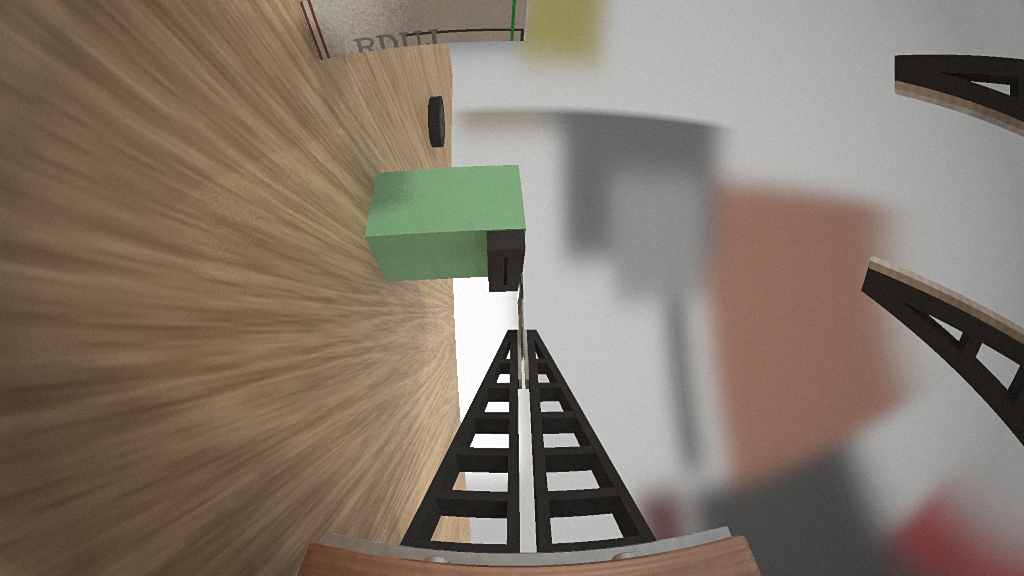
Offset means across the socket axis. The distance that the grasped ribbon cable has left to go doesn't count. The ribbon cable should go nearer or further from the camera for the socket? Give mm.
Further, 6.6 mm.

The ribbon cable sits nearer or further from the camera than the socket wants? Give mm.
Nearer, 6.6 mm.

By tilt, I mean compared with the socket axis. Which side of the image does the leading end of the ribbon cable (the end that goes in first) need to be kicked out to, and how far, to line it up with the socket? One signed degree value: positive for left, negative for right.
3.0°

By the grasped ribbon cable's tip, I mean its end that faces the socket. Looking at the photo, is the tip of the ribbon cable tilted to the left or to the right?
To the right.

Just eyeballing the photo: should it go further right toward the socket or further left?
It should go further left.

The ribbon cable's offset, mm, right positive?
5.8 mm

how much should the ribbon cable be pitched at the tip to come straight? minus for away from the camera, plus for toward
-8.0°
